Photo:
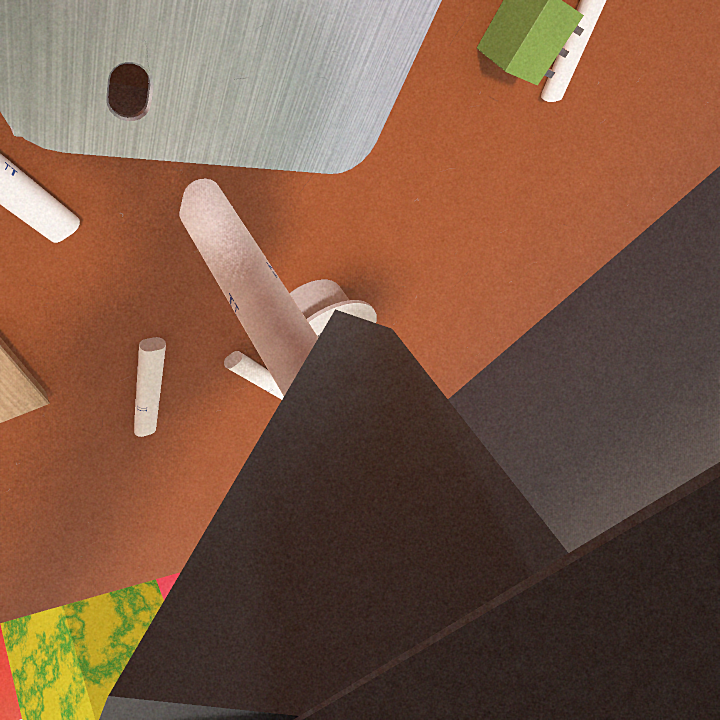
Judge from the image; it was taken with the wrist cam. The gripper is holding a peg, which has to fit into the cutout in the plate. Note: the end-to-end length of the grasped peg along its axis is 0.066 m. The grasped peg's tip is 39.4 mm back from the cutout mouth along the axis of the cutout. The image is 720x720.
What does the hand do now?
It's lined up and straight, so push it straight in.
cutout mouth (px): x=130, y=92
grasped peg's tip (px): x=199, y=203
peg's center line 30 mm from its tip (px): x=271, y=318
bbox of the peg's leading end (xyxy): [179, 178, 219, 226]
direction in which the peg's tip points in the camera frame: [-0.51, -0.75, 0.42]
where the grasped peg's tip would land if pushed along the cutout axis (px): x=130, y=91
